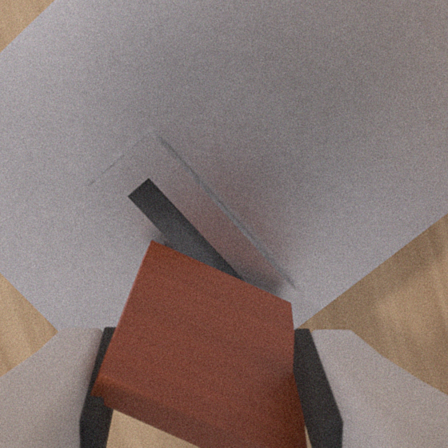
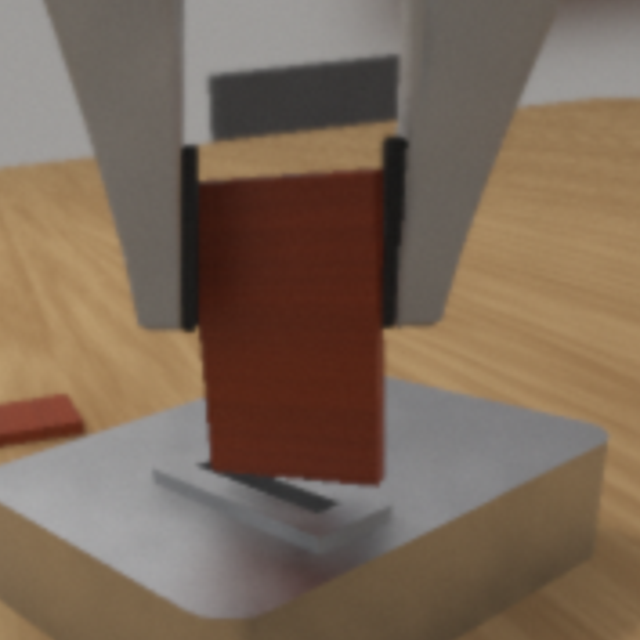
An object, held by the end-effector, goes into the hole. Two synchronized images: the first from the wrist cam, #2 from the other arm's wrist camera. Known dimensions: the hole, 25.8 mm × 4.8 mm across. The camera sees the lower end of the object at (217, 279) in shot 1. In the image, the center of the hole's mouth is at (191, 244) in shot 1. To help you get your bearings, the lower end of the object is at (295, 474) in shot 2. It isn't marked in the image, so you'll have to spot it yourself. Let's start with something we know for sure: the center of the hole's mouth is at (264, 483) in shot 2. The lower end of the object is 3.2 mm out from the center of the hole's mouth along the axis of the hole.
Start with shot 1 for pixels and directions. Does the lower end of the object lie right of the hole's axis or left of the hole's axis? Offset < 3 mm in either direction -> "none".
Right
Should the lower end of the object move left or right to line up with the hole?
Left
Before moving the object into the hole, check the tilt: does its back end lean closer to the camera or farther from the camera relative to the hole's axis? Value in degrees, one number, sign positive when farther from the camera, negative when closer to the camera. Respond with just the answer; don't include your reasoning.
0
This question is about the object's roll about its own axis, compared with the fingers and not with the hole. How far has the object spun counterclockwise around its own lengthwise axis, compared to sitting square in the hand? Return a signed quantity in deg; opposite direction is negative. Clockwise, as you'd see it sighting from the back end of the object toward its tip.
-24
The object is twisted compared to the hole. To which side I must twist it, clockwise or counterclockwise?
Clockwise
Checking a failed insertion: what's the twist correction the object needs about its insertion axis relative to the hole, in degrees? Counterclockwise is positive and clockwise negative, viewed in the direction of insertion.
-24°
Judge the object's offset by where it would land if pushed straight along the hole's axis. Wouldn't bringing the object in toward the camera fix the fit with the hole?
Yes
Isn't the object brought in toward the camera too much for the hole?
No
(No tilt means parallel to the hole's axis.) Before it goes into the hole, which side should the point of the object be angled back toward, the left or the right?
It should be angled back toward the left.
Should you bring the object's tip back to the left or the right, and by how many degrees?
The left, 2°
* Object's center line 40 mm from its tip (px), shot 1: (199, 430)
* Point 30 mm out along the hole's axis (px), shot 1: (179, 331)
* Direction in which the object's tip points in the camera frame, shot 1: [0.08, -0.25, 0.97]
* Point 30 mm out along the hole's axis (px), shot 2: (257, 280)
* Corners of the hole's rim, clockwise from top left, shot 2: (195, 465), (218, 457), (341, 503), (317, 513)
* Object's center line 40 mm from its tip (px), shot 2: (280, 180)
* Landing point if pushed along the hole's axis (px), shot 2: (295, 495)
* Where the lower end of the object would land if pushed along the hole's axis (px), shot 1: (217, 271)
